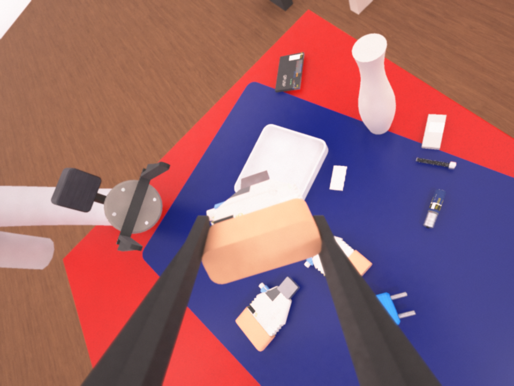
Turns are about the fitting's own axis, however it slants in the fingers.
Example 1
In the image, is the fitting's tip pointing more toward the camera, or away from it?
Away
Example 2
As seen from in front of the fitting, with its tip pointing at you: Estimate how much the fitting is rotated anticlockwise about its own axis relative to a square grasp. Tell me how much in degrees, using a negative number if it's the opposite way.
-19
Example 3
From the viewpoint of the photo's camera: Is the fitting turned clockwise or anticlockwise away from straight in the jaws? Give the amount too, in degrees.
Anticlockwise, 19°
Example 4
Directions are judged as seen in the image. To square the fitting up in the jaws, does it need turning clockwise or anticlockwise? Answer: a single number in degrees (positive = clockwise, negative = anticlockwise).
19
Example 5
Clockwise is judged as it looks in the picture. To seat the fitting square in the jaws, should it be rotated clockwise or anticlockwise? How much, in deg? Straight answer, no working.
Clockwise, 19°
